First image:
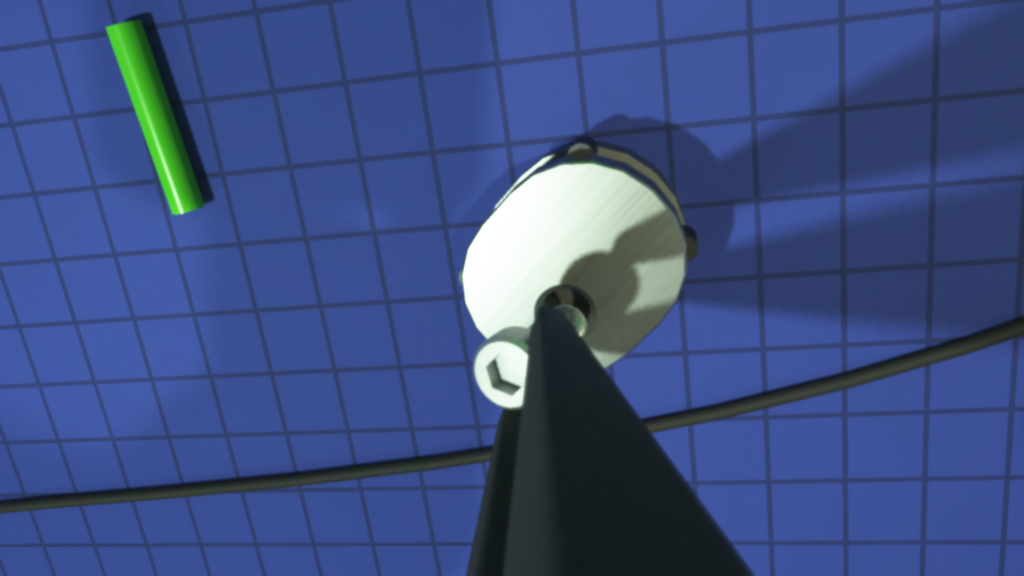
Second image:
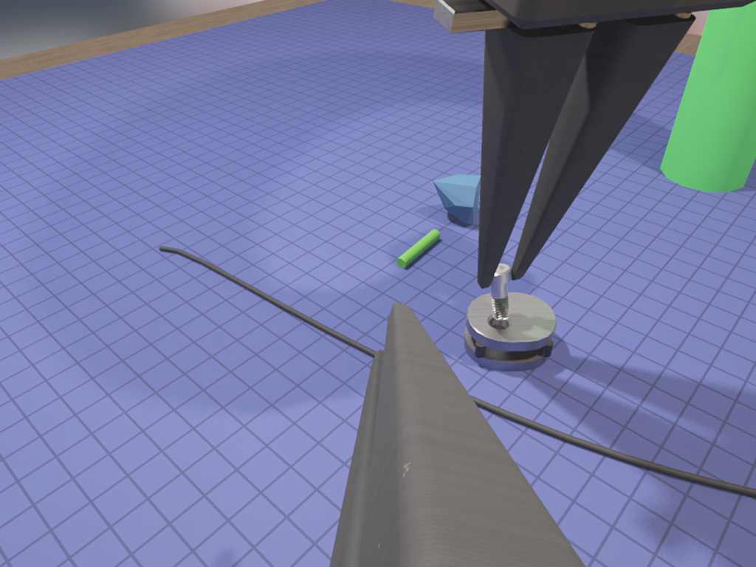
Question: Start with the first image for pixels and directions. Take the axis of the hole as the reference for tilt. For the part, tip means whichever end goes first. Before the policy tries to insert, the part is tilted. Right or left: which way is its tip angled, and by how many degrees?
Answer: Right, 16.0 degrees
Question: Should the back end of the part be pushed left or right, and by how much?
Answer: Right, 16.0°
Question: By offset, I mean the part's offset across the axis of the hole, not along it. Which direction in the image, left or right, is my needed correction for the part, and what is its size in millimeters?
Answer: Left, 1.0 mm
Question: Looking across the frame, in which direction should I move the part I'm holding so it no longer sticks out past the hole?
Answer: To the left.
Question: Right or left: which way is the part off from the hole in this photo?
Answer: It's off to the right.
